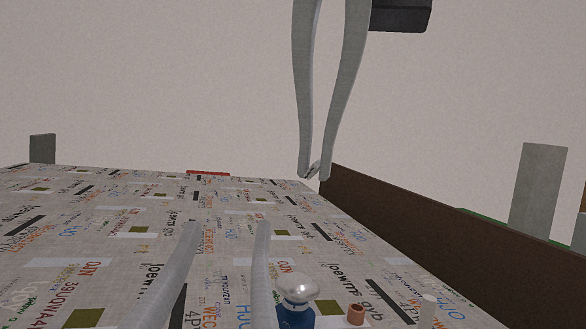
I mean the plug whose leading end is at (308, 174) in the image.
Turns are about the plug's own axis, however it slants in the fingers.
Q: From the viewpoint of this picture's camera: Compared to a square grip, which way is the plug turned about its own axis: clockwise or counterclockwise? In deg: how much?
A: Clockwise, 30.0 degrees

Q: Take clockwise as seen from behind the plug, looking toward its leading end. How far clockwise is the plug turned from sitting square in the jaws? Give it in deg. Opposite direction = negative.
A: -30.0
